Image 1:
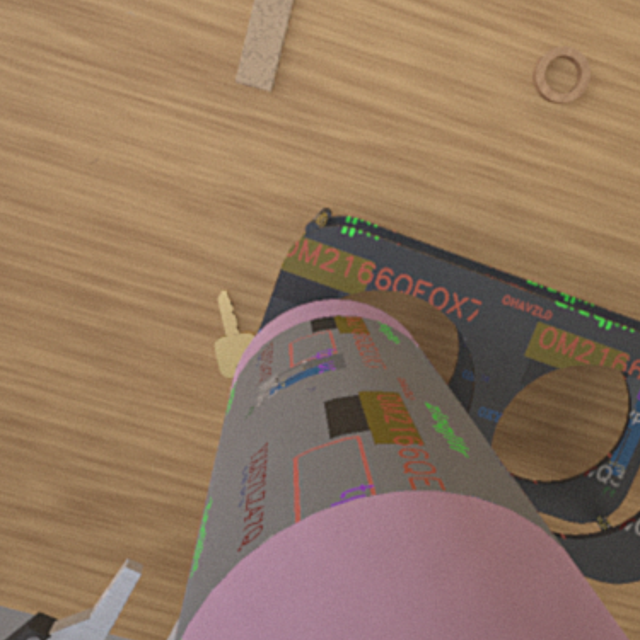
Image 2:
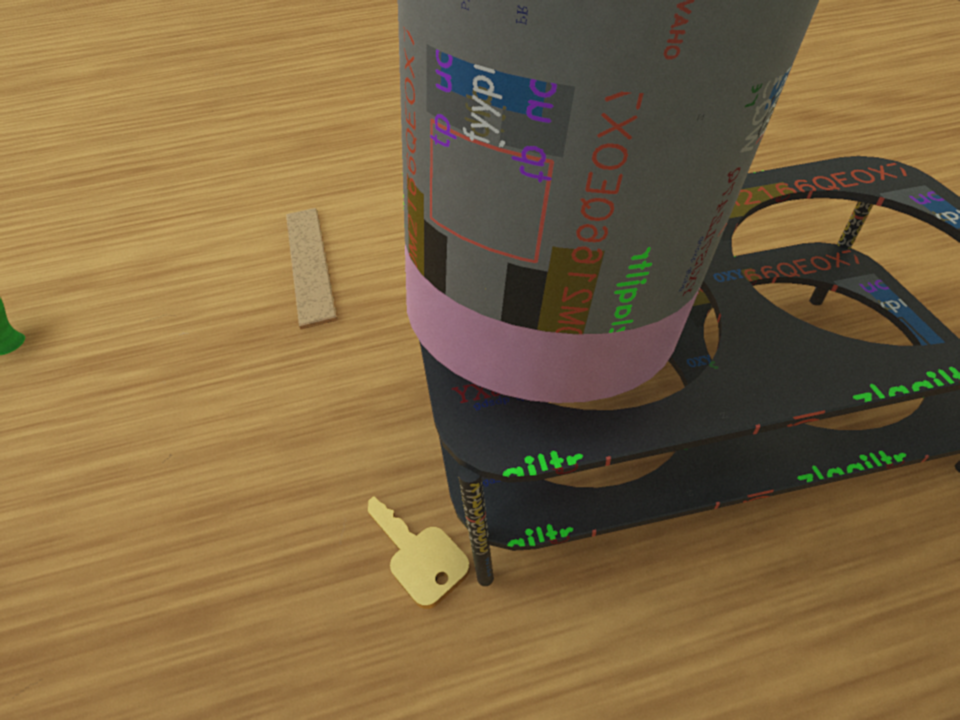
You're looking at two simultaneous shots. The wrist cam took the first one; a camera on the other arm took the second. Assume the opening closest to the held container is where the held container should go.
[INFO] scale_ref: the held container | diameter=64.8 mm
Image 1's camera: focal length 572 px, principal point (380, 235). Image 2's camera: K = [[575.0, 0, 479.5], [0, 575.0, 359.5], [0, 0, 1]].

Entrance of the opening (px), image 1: (379, 383)
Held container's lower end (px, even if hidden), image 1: (332, 393)
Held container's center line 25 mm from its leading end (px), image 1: (339, 428)
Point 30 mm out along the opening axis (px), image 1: (381, 422)
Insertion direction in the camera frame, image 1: [-0.02, -0.13, 0.99]
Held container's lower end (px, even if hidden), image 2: (540, 308)
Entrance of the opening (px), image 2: (589, 308)
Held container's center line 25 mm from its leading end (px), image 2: (557, 216)
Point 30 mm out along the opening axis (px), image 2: (599, 211)
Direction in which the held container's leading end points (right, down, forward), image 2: [-0.07, 0.71, 0.70]
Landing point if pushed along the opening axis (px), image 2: (540, 333)
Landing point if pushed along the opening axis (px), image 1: (334, 383)
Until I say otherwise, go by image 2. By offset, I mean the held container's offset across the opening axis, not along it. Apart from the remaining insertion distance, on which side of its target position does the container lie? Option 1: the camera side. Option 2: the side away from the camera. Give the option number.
1
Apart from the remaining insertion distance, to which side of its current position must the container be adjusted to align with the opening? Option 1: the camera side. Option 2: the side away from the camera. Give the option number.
2
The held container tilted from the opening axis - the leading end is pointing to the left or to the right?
Left
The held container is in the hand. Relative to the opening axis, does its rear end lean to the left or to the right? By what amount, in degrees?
7° right
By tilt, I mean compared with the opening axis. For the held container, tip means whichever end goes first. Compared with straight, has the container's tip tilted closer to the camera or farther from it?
Closer to the camera.
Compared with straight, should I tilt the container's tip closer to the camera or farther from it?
Farther from the camera.
